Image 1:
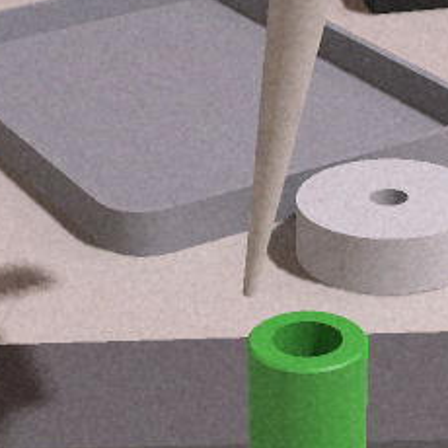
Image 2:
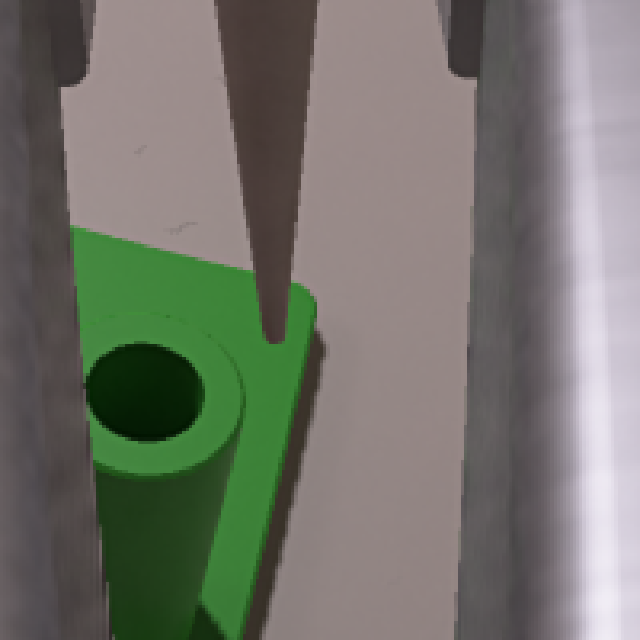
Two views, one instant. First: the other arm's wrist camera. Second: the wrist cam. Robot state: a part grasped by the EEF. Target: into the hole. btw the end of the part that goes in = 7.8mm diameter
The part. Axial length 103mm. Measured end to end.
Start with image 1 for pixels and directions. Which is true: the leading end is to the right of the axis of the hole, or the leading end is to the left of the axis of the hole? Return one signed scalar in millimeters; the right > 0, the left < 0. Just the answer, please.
-7
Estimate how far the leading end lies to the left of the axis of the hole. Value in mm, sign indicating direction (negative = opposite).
7
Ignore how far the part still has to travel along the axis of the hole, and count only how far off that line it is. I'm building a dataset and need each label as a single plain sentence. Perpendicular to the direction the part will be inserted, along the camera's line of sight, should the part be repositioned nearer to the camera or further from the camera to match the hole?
It should be repositioned further from the camera.
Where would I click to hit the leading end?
x=248, y=294
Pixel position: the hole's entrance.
x=307, y=338
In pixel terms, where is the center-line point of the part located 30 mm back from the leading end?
x=288, y=64
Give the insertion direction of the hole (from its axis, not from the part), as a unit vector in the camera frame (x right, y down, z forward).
[0.07, 0.85, 0.53]
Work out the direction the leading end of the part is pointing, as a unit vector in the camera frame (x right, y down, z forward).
[-0.10, 0.83, 0.55]
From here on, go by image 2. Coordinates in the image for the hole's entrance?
x=144, y=391
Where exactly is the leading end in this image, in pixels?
x=274, y=336
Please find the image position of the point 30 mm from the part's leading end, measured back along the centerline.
x=267, y=32
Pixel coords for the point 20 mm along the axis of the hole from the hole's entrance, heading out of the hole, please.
x=164, y=248
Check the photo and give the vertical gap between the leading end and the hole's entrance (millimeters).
9 mm
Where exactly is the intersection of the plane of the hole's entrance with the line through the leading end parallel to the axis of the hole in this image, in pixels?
x=259, y=396
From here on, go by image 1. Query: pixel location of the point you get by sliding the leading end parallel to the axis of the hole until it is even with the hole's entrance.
x=250, y=359
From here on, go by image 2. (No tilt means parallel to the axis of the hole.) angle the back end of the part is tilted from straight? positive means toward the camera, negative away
-4°
